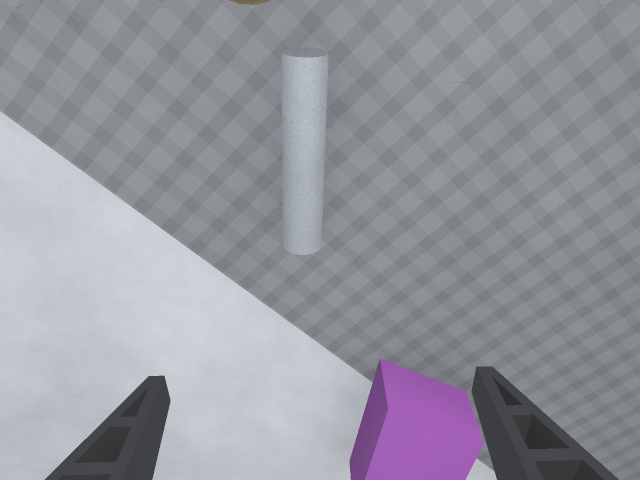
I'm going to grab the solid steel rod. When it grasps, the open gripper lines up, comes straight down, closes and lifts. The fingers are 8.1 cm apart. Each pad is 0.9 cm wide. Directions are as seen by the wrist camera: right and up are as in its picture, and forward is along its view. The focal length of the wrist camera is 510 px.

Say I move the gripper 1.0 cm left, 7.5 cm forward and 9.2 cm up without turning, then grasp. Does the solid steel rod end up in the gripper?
Yes

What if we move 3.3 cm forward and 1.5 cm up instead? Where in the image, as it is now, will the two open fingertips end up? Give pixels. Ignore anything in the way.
(197, 312) and (443, 305)

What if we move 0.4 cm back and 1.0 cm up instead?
(160, 355) and (476, 346)

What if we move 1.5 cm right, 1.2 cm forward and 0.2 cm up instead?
(231, 369) and (512, 361)

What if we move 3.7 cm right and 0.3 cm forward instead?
(309, 385) and (608, 376)

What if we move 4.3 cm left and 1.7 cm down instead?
(3, 452) and (310, 442)
